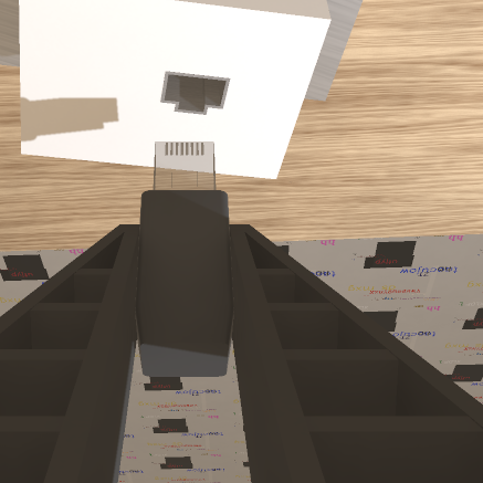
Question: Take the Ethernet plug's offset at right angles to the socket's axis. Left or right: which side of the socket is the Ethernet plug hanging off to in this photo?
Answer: left

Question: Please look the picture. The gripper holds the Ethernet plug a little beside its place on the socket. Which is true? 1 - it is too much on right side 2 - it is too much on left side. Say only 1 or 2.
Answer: 2

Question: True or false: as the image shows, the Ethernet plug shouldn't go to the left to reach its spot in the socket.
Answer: True

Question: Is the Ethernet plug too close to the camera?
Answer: No.

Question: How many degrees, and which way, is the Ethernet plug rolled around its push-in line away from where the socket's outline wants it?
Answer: 8.3° counterclockwise.

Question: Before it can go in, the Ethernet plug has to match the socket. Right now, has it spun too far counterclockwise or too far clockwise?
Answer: counterclockwise
